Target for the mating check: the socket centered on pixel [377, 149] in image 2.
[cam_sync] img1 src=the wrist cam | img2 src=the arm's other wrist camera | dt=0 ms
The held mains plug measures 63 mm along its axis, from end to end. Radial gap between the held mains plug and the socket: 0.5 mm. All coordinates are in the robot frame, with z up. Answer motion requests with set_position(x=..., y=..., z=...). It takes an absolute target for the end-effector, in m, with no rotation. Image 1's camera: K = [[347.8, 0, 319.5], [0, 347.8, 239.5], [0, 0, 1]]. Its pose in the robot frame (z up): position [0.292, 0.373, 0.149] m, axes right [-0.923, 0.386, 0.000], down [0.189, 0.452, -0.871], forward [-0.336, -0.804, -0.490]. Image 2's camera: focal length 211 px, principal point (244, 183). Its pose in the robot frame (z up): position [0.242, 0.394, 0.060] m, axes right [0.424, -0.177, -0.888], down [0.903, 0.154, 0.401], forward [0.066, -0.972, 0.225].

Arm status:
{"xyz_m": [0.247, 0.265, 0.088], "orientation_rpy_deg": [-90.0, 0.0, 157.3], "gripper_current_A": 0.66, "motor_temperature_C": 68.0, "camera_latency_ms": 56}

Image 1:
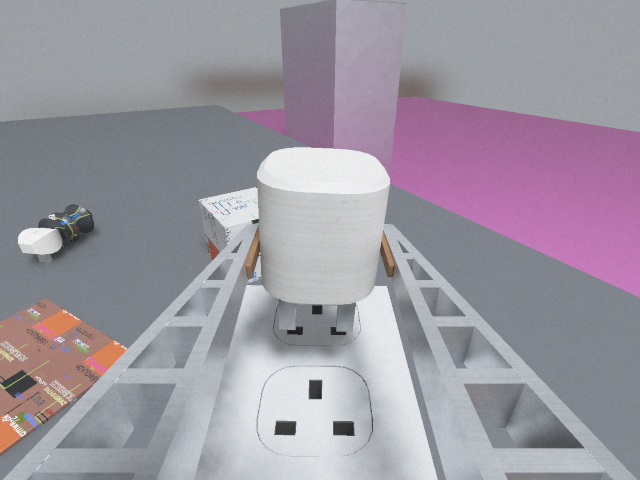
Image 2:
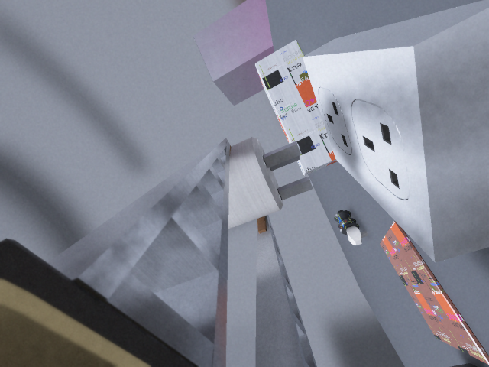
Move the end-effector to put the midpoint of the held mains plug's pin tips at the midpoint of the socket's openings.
set_position(x=0.256, y=0.285, z=0.058)

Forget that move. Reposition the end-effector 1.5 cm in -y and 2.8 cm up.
set_position(x=0.247, y=0.250, z=0.116)

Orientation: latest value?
[-90.0, 0.0, 157.3]
